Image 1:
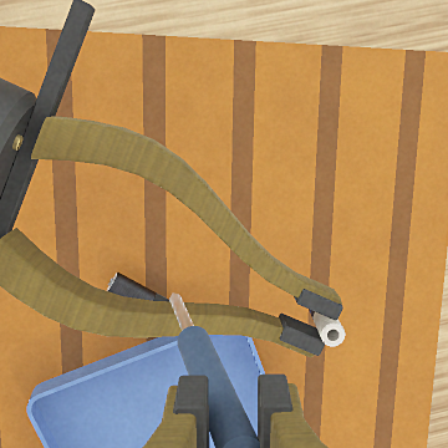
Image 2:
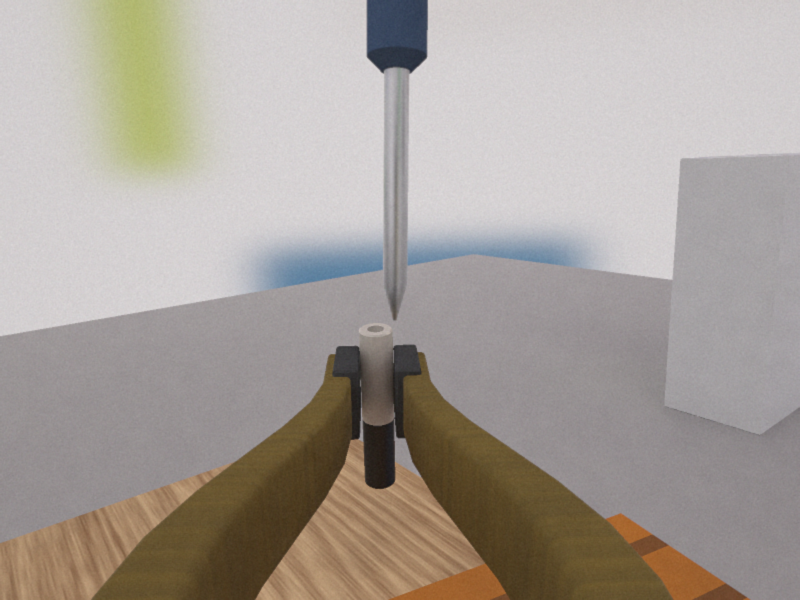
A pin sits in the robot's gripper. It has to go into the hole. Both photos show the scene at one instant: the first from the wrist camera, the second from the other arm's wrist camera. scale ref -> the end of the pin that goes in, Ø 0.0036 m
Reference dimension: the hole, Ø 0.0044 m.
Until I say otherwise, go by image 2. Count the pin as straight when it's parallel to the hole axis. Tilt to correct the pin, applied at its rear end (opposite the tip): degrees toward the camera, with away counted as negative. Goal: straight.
14°
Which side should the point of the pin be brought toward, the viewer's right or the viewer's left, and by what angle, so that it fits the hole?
The viewer's right, 2°
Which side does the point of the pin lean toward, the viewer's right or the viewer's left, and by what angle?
The viewer's left, 2°
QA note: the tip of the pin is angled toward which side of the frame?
Left
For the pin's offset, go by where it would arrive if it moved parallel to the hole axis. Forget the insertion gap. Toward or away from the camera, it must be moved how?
Away from the camera
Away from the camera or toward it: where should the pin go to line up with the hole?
Away from it
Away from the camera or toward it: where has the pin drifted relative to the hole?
Toward it
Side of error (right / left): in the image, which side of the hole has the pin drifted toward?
Right
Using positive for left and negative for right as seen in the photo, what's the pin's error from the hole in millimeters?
-3.6 mm
